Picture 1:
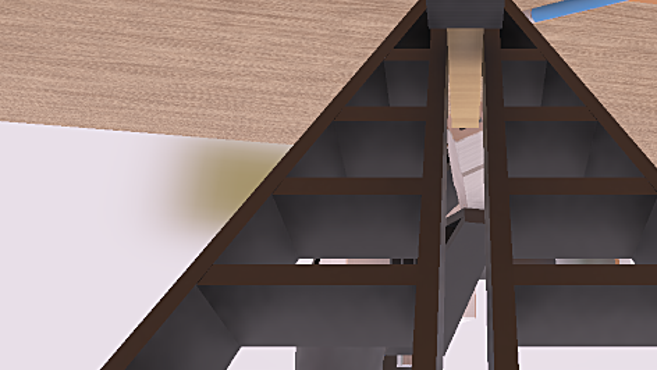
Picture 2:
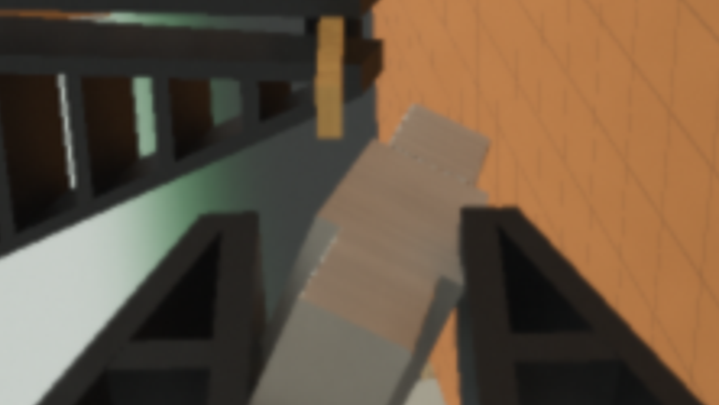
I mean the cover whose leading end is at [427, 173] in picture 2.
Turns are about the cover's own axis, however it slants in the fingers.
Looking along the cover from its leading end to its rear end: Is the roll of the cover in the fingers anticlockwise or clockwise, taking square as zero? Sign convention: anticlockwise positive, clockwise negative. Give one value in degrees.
25
